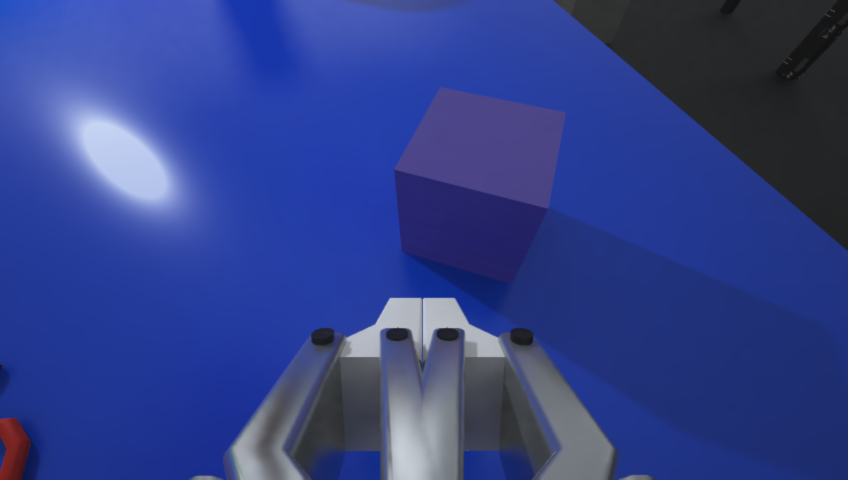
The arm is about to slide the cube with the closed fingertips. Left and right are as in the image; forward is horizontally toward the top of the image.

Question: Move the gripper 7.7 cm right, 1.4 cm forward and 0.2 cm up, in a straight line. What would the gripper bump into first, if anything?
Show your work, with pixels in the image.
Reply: Path of the gripper's tip: (422, 333) to (675, 286)
Height above the table: 3.3 cm to 3.5 cm
Nothing is in the way.
Answer: Nothing
